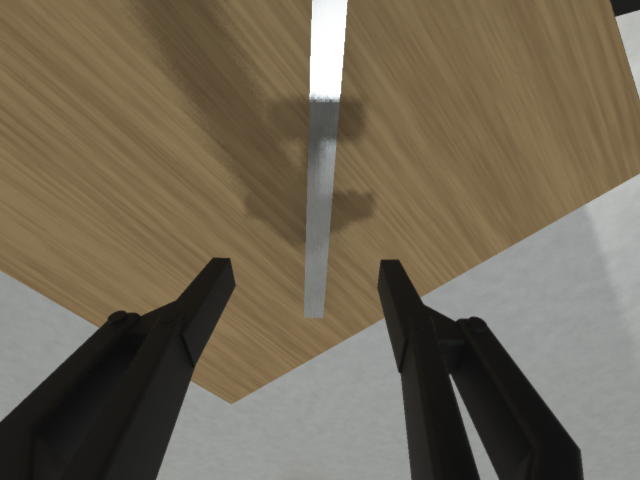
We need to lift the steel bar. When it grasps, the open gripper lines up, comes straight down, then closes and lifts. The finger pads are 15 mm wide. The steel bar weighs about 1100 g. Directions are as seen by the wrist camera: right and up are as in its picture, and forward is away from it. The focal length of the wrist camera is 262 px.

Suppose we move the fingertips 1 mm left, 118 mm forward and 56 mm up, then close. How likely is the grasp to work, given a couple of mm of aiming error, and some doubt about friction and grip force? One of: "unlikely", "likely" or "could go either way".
could go either way
